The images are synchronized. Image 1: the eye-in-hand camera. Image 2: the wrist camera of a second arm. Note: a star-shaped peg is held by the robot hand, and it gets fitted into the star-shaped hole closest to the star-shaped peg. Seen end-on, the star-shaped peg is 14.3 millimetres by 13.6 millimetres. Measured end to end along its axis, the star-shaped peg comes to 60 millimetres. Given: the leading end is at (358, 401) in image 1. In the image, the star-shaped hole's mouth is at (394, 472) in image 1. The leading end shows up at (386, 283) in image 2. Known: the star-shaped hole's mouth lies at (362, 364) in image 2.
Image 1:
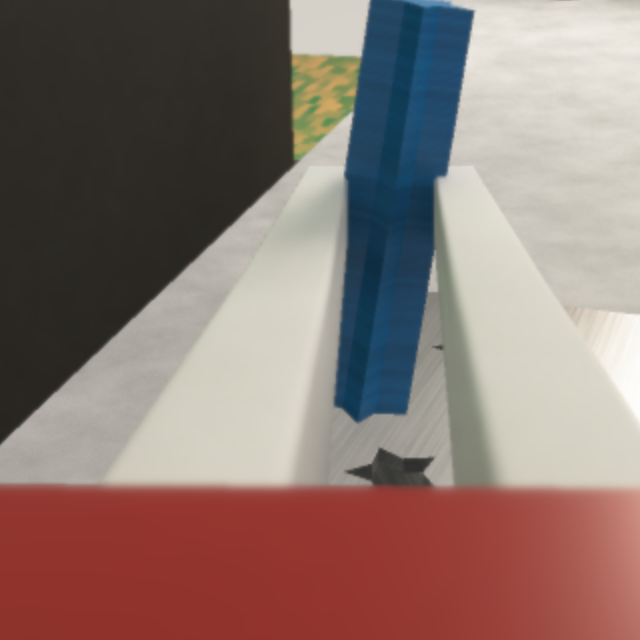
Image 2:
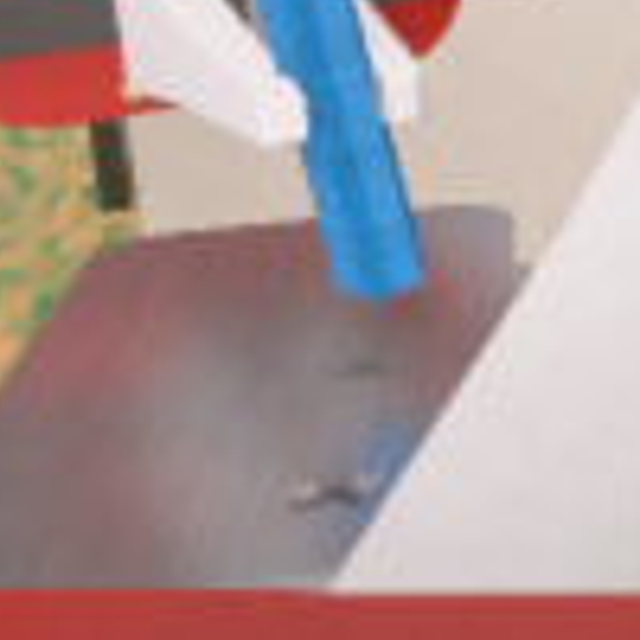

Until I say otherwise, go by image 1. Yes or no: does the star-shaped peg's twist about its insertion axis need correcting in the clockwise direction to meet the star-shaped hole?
Yes
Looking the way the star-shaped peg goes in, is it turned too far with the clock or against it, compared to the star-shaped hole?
Against it
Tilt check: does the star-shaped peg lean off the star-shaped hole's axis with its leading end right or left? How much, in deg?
Left, 9°
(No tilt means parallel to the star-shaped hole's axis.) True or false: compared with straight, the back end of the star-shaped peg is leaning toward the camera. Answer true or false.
false
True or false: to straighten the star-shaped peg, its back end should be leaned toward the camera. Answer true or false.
true
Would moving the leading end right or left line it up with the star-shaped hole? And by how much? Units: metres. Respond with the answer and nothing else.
Right, 0.005 m
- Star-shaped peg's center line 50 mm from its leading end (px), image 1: (411, 72)
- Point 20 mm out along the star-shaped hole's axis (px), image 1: (394, 351)
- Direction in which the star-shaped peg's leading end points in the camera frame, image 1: [-0.15, 0.96, 0.23]
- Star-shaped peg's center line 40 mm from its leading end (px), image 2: (320, 43)
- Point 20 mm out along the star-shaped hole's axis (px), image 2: (347, 241)
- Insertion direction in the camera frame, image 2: [0.08, 0.97, 0.21]
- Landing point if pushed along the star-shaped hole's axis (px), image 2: (395, 356)
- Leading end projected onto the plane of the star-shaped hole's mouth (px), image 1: (359, 473)
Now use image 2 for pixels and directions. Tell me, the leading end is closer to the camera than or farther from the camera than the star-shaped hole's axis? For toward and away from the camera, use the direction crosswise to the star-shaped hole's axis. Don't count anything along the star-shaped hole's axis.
Farther
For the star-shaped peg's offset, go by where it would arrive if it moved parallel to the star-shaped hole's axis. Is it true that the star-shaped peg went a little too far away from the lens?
Yes
